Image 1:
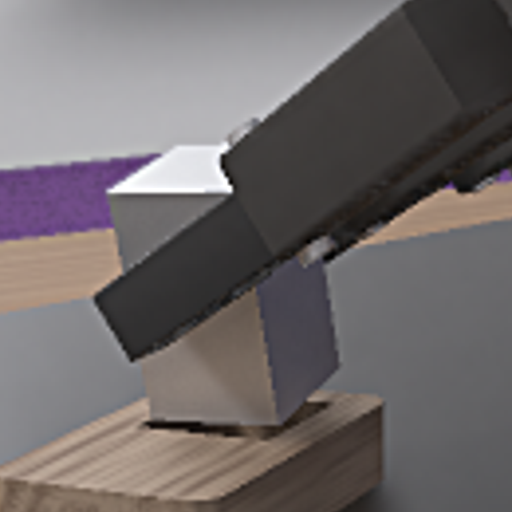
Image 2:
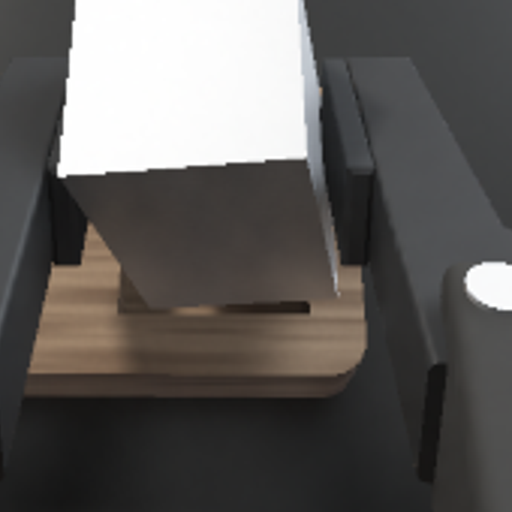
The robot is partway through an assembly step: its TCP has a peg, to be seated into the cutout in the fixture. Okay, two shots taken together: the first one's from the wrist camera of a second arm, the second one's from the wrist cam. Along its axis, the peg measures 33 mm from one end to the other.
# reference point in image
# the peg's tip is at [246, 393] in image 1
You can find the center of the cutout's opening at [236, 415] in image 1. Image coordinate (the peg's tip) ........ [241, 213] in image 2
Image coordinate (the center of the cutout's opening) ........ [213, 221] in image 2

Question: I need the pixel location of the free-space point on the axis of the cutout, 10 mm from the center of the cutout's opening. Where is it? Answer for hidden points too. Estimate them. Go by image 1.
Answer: [234, 345]

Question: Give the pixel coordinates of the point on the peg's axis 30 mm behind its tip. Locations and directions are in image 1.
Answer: [211, 189]

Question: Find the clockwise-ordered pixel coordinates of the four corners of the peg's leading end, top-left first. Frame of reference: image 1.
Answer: [151, 419], [217, 363], [340, 367], [278, 426]

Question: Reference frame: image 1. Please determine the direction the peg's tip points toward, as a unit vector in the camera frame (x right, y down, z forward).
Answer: [0.17, 0.90, 0.40]

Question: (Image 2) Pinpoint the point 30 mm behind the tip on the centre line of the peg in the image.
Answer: [189, 77]

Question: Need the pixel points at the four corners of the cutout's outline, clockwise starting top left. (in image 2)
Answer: [127, 136], [300, 137], [310, 315], [117, 314]

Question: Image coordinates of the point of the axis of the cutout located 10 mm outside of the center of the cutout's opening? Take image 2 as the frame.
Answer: [214, 187]

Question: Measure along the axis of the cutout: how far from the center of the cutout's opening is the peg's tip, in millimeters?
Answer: 2 mm

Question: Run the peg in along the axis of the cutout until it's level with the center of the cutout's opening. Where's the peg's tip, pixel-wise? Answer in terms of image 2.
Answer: [241, 221]

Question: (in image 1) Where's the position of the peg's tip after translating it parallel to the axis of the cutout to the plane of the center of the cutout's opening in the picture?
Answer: [247, 409]

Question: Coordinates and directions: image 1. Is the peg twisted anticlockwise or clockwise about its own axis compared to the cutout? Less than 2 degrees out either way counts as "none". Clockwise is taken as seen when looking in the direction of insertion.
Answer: none

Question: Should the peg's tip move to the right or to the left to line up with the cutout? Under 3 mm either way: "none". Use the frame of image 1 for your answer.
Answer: none

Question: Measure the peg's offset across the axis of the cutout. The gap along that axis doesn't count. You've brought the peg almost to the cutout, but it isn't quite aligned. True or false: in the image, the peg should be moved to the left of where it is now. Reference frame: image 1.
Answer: True

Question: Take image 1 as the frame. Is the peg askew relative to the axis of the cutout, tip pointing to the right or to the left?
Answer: Right

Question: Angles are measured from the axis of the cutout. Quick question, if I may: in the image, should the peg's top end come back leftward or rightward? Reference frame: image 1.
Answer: It should come back 7° rightward.

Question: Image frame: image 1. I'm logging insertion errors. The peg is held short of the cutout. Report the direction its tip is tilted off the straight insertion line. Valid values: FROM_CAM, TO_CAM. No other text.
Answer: FROM_CAM

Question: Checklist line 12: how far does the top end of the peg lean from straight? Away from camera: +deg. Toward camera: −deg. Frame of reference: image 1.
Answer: -8°

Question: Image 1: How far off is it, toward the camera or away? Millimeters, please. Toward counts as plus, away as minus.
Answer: -3 mm
